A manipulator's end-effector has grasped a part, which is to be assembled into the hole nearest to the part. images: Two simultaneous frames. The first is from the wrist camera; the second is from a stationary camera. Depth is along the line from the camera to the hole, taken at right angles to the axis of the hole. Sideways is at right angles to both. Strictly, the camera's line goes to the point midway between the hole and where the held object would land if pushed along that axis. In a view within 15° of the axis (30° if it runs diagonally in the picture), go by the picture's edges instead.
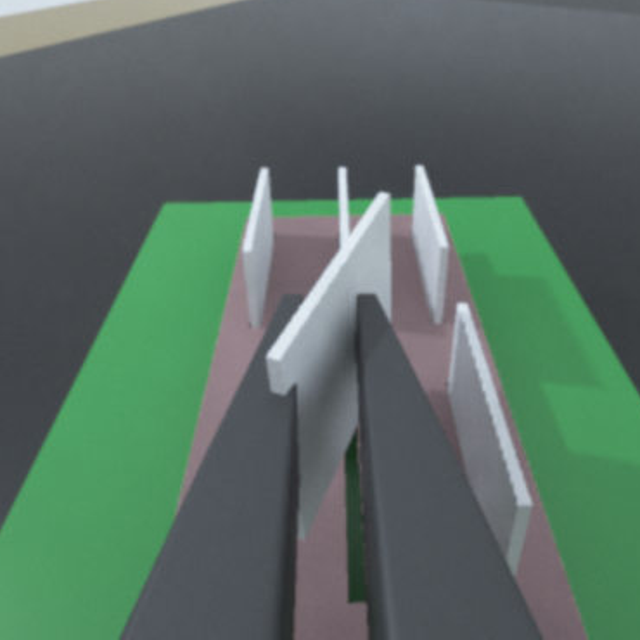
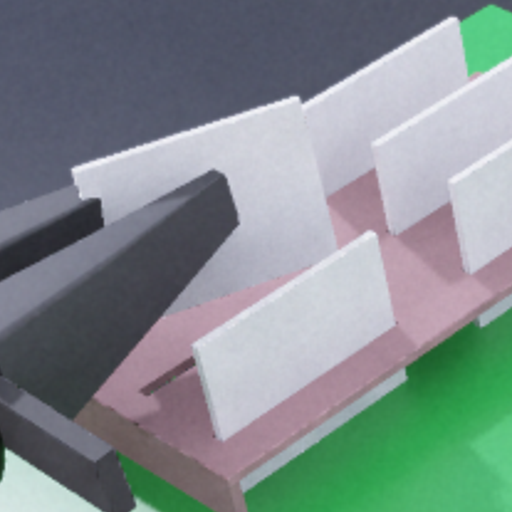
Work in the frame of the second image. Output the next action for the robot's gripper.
Roll the part 22.3 degrees counterclockwise, as seen from its rear end. Shift the part 2.7 mm left and 2.1 mm toward the camera. Then slide it straight in.
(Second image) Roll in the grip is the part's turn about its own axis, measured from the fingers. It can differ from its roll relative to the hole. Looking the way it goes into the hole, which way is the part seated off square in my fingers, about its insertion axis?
Clockwise
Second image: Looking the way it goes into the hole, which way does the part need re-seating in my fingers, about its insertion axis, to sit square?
Counterclockwise
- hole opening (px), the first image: (352, 474)
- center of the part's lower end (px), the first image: (350, 428)
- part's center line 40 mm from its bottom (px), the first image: (341, 285)
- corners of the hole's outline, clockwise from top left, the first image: (342, 385), (355, 384), (367, 602), (348, 603)
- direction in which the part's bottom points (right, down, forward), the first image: [0.05, 0.86, 0.51]
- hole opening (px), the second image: (232, 335)
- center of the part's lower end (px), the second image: (232, 291)
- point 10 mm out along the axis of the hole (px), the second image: (224, 303)
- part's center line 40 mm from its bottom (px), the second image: (193, 155)
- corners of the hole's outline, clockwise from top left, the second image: (137, 391), (313, 277), (323, 282), (146, 396)
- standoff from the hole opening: 11.7 mm
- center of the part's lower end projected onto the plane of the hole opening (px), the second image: (242, 328)
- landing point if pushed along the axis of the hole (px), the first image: (350, 462)
